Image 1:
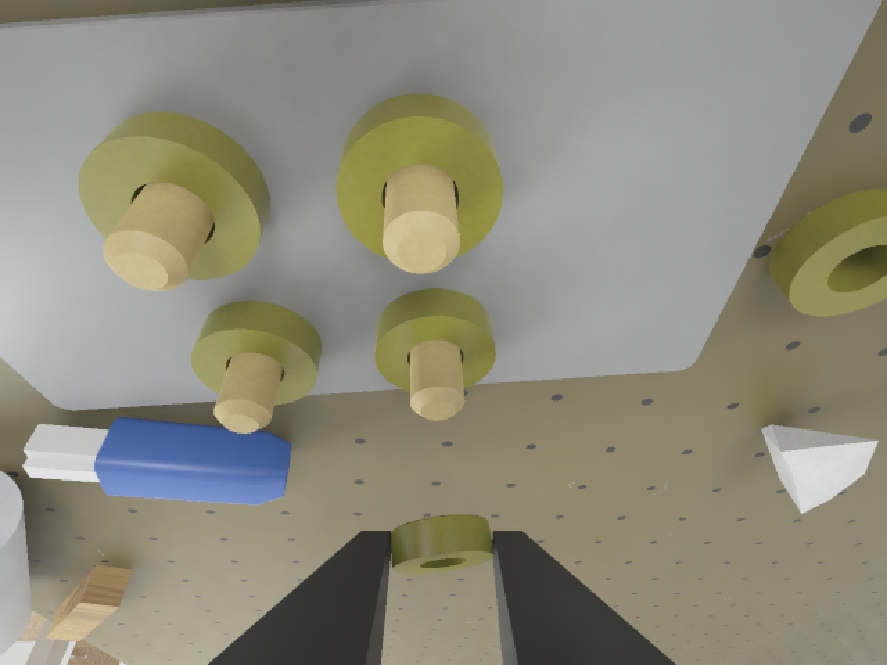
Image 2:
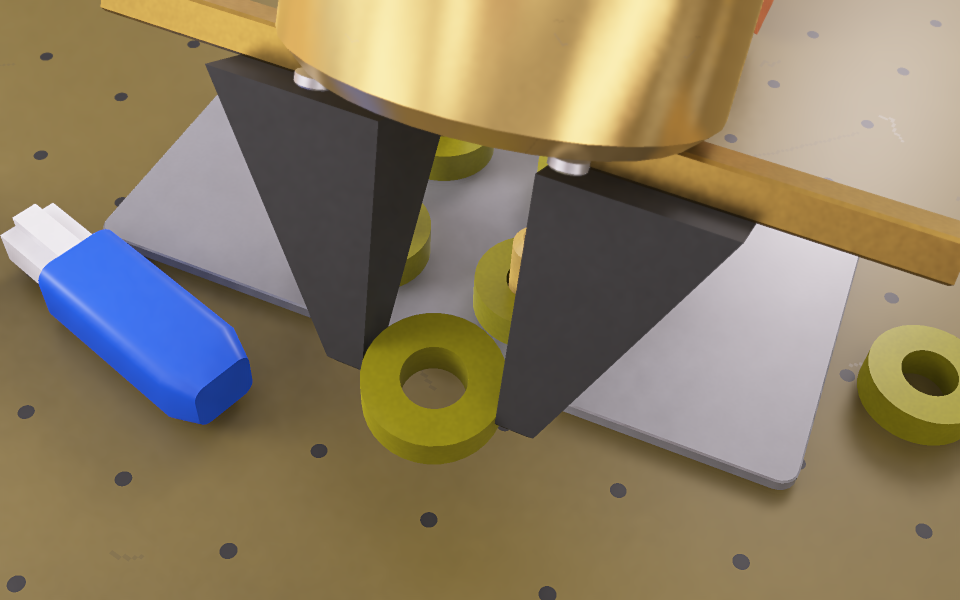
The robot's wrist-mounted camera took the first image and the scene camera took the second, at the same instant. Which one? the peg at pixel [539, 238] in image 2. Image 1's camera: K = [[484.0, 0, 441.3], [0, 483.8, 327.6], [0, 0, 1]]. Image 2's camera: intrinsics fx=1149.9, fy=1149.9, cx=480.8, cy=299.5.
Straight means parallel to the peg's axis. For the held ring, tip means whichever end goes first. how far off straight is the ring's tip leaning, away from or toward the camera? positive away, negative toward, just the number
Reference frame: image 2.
+9.5°
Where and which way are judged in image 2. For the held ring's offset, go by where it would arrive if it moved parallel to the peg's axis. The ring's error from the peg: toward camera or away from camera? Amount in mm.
Toward camera, 38.4 mm.
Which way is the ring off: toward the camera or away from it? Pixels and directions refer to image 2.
Toward the camera, 38.4 mm.
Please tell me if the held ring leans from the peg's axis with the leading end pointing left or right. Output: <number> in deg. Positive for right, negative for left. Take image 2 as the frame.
-0.9
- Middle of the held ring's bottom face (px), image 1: x=439, y=528
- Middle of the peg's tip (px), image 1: x=437, y=411
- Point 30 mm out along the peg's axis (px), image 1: x=446, y=616
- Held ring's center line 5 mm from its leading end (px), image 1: x=442, y=552
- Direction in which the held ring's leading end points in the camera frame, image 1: [-0.12, -0.81, 0.57]
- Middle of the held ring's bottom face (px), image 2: x=433, y=398
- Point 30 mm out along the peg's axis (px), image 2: x=556, y=108
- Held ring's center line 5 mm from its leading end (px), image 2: x=434, y=383
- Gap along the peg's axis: 3.3 mm
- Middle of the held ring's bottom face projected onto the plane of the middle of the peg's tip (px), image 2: x=433, y=410
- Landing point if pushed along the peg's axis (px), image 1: x=439, y=513
